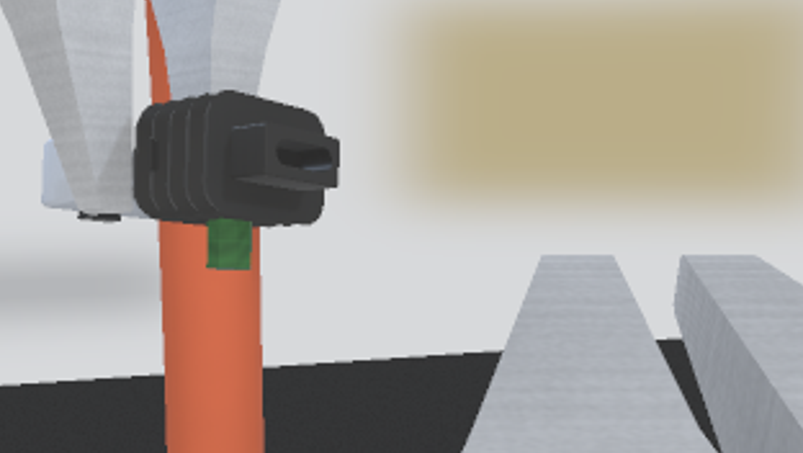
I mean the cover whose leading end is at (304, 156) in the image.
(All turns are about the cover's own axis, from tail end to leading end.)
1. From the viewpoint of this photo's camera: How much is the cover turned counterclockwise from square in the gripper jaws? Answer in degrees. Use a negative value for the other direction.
-8
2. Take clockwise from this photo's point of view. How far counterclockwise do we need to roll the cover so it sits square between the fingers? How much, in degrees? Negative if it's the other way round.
8
